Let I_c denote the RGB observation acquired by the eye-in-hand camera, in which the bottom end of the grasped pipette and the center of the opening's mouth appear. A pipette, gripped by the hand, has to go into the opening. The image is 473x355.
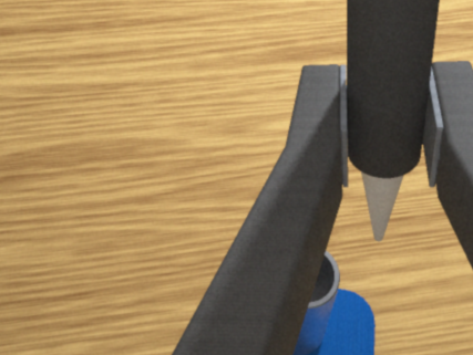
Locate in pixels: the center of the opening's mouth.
(307, 274)

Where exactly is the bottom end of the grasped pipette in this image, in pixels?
(378, 237)

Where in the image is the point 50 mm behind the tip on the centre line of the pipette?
(388, 76)

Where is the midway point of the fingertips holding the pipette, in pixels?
(384, 93)

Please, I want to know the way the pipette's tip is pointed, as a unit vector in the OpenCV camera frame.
[0.06, 0.76, 0.64]

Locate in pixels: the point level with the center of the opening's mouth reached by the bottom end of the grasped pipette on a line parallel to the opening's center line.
(359, 288)

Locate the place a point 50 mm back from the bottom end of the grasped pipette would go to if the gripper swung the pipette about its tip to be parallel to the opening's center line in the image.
(424, 118)

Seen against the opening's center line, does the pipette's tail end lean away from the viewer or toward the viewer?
away

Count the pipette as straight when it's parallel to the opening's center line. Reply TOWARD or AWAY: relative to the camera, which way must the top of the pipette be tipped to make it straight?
TOWARD

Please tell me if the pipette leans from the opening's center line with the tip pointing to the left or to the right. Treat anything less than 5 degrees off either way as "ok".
right

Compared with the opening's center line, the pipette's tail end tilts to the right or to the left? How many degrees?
left, 9.1 degrees
